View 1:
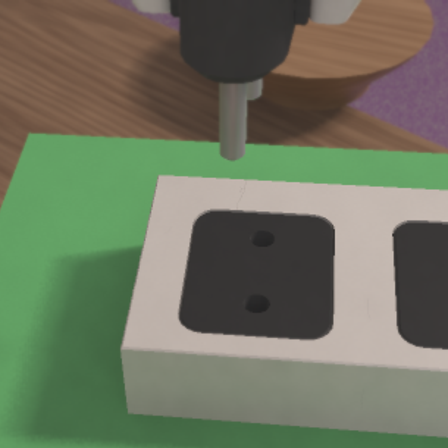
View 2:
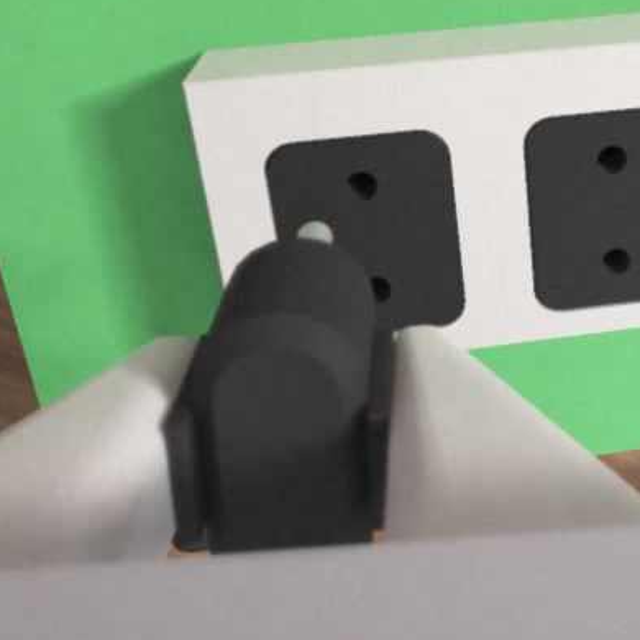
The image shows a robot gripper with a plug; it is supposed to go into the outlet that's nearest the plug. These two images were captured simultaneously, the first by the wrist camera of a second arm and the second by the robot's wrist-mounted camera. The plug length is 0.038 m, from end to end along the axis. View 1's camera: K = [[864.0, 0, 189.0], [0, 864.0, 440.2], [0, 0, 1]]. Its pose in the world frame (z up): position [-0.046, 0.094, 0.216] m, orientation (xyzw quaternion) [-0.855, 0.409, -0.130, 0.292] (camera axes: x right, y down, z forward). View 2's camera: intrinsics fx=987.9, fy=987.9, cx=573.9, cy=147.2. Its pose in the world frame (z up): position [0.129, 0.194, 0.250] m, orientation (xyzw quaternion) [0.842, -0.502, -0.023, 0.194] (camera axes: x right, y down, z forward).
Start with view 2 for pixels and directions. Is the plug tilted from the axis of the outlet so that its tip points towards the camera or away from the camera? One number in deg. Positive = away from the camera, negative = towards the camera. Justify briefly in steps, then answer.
If it were straight, the plug would be seen about 29° from end-on
It's seen about 28° from end-on
Its rear end leans 29 - 28 = 1° towards the camera, so its tip points away from the camera
Final answer: 1

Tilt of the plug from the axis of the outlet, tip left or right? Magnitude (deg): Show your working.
Tip at [319, 299]
30 mm back along its center line: [293, 434]
If it were straight, that would be at [296, 438]
The difference has a component of 3.6 px left
At about 9.68 px/mm, that's 3.6 / 9.68 = 0.4 mm
Its rear end leans asin(0.4 / 30) = 1° that way, so its tip points right
Final answer: 1° right

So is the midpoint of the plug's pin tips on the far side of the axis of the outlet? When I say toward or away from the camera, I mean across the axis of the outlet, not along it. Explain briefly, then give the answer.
View 2: tip at [319, 299], outlet at [369, 239]
View 1: tip at [241, 123], outlet at [259, 270]
Let g be the gap along the axis, d the offset away from view 2's camera, and s the offset to the right in view 2
s ≈ -6.1 mm
In view 2 it looks 8.4 mm out along the axis: 0.44 g + 0.9 d + 0.04 s = 8.4
In view 1 it looks 25.0 mm out along the axis: 0.75 g - 0.64 d - 0.17 s = 25.0
Solving: g = 28.3 mm, d = -4.2 mm
Final answer: No

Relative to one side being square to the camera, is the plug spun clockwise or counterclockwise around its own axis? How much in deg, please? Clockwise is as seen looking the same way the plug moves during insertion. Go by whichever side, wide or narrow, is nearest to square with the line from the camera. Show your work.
Across its tip, its midline runs from [303, 300] to [335, 299]
Square to the camera, that would run from [303, 297] to [335, 302]
So it's rolled about 13° counterclockwise
Final answer: 13° counterclockwise
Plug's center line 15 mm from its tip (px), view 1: [243, 39]
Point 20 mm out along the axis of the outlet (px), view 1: [264, 185]
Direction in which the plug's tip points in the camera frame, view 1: [0.02, 0.62, 0.78]
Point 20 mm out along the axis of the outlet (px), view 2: [364, 299]
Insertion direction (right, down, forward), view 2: [-0.16, -0.35, 0.92]
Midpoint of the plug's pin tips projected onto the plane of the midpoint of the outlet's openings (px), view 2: [333, 212]
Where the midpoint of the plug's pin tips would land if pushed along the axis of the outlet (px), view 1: [236, 250]
